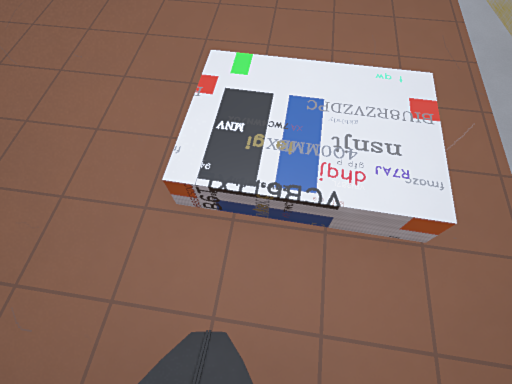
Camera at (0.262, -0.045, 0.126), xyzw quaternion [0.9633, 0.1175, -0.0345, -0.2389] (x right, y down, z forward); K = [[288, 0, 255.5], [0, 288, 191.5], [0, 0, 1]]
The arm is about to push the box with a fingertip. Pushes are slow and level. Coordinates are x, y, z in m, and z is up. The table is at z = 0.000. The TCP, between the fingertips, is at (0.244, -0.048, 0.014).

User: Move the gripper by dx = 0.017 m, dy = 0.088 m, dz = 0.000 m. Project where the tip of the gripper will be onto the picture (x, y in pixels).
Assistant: (301, 147)

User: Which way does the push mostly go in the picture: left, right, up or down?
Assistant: up

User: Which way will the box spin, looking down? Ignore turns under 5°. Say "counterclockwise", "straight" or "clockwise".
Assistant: straight

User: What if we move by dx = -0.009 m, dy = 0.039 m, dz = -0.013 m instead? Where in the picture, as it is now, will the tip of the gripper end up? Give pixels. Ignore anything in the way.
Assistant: (221, 240)

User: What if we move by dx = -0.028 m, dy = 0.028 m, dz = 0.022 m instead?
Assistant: (146, 223)

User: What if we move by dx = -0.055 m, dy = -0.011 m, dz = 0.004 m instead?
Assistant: (42, 330)

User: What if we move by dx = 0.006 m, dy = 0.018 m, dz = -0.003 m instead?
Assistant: (239, 291)

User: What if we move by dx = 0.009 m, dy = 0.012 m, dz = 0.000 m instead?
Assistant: (244, 310)

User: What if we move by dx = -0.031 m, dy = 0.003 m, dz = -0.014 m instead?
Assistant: (145, 310)
